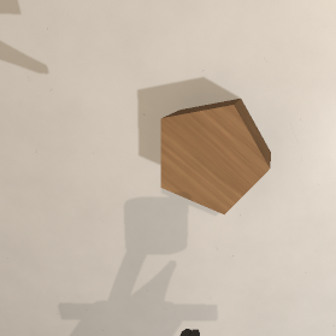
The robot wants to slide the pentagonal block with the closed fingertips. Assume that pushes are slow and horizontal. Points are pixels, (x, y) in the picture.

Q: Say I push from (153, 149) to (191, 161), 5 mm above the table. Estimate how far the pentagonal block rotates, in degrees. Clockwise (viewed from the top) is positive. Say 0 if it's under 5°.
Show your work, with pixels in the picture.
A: In the picture, it goes mostly right.
The center of mass is at (215, 152). Projected to the push's height, it's at (219, 147).
The push's line passes below the center of mass.
Pushing right, below the center of mass, turns it counterclockwise.
Answer: -15
